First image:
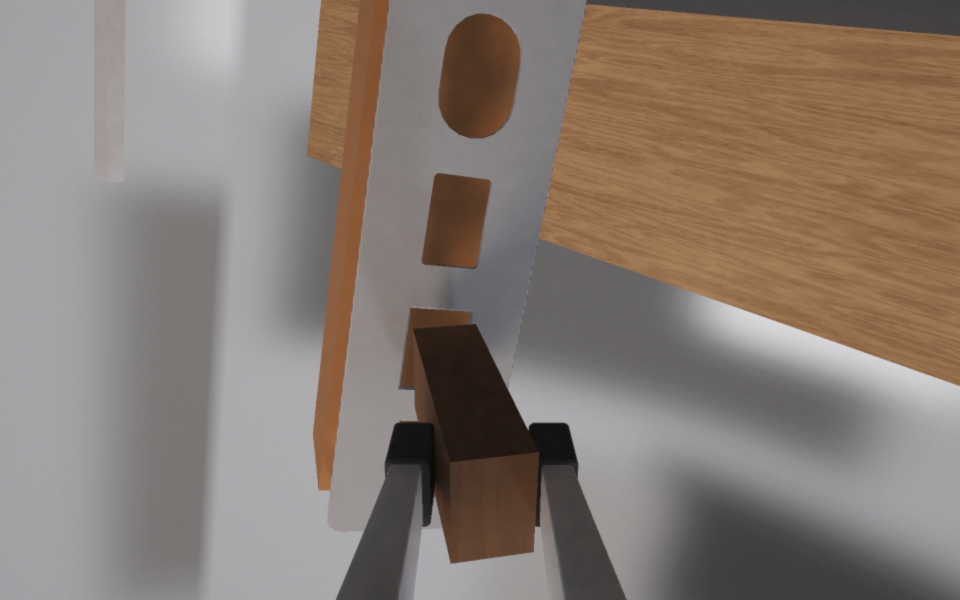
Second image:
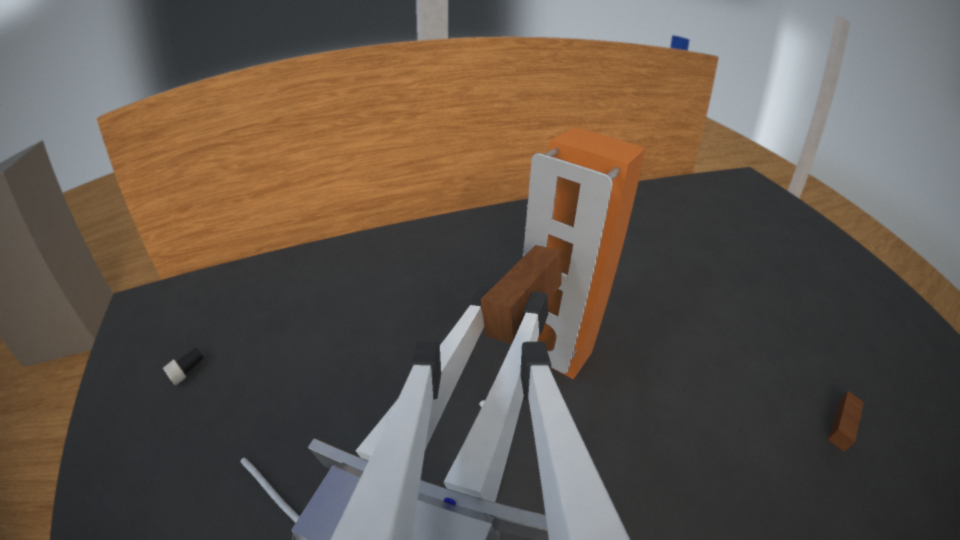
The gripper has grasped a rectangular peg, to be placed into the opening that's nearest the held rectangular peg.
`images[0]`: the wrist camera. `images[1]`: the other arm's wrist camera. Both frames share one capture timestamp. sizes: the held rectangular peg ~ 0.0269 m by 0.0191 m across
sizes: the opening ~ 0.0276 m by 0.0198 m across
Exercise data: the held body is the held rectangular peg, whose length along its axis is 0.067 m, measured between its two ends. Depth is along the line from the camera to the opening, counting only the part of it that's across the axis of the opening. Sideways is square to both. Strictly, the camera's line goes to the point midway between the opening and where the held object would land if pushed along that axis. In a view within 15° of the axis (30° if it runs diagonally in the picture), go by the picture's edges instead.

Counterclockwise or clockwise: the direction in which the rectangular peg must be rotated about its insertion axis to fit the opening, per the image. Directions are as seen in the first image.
clockwise
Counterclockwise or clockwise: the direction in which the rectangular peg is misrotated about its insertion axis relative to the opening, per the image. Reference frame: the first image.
counterclockwise
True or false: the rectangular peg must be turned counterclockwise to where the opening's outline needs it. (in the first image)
False
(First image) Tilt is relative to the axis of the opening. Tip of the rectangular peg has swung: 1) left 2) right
2
